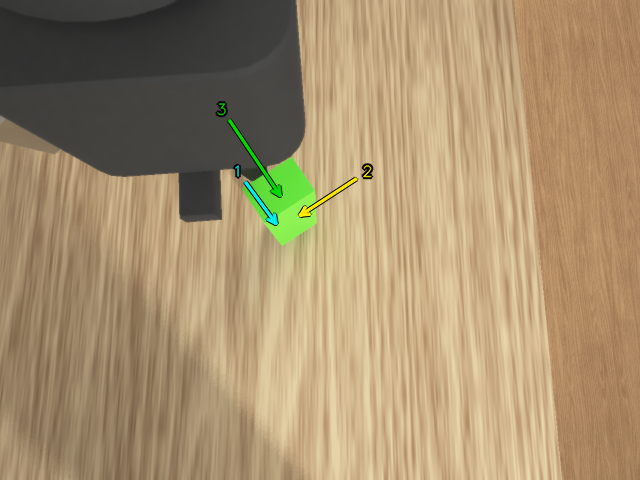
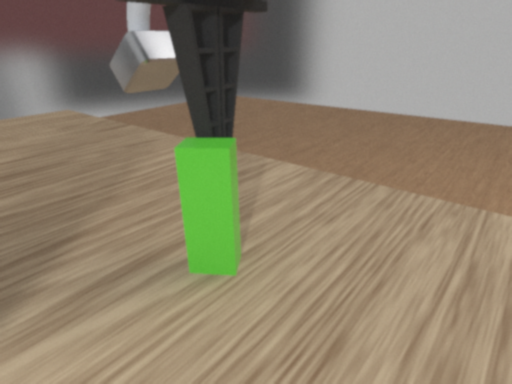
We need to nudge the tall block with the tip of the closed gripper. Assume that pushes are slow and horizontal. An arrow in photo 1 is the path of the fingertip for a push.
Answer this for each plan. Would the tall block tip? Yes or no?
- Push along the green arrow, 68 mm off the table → Yes
